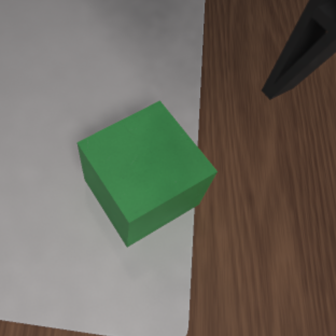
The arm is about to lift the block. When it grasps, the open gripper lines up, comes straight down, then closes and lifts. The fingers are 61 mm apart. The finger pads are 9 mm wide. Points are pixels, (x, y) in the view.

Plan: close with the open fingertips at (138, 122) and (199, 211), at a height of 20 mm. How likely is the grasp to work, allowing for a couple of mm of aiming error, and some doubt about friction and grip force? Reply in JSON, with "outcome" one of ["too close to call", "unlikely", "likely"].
{"outcome": "likely"}
